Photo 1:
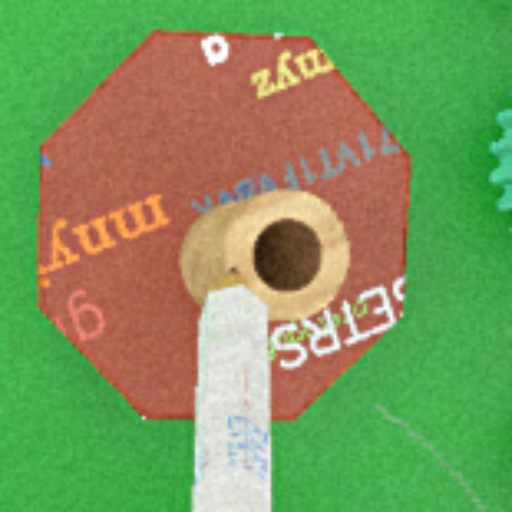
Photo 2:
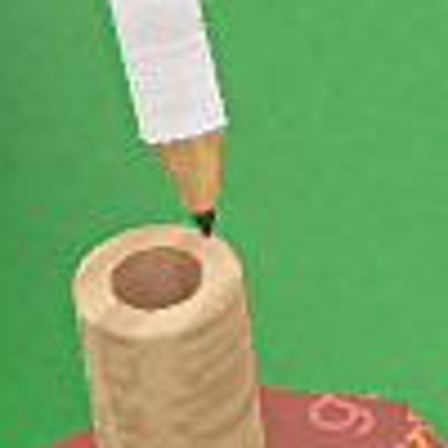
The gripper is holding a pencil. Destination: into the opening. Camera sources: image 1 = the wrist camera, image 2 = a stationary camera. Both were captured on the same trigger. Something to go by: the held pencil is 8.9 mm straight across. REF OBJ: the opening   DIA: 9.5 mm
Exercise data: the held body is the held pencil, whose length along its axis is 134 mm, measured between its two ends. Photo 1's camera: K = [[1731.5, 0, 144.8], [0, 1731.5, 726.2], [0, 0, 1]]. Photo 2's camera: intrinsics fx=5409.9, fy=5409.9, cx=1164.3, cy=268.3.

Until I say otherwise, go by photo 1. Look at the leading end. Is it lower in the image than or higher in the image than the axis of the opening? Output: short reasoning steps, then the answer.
Leading end at (233, 270), opening at (287, 255)
Gap along the axis ≈ 0.4 mm
Pushed straight in, it lands at (233, 270)
Its miss has a component of 14.9 px toward the bottom of the picture
Scale that way ≈ 7.91 px/mm
Offset = 14.9 / 7.91 = 1.9 mm
Final answer: lower
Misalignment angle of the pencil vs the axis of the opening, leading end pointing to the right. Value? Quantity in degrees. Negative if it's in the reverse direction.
9
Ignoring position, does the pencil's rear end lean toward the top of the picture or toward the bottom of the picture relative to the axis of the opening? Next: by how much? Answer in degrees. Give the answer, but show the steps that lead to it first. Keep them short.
Leading end at (233, 270)
50 mm back along its center line: (231, 504)
If it were straight, that would be at (320, 265)
The difference has a component of 241.8 px toward the bottom of the picture
At about 9.56 px/mm, that's 241.8 / 9.56 = 25.3 mm
Its rear end leans asin(25.3 / 50) = 30° that way, so its leading end points toward the top of the picture
Final answer: down, 30°
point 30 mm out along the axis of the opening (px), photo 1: (342, 250)
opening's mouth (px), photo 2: (156, 278)
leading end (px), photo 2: (208, 235)
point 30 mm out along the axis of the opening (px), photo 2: (122, 48)
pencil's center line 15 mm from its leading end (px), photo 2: (175, 91)
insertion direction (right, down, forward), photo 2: [-0.02, 0.74, 0.68]
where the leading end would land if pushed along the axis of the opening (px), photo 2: (208, 238)
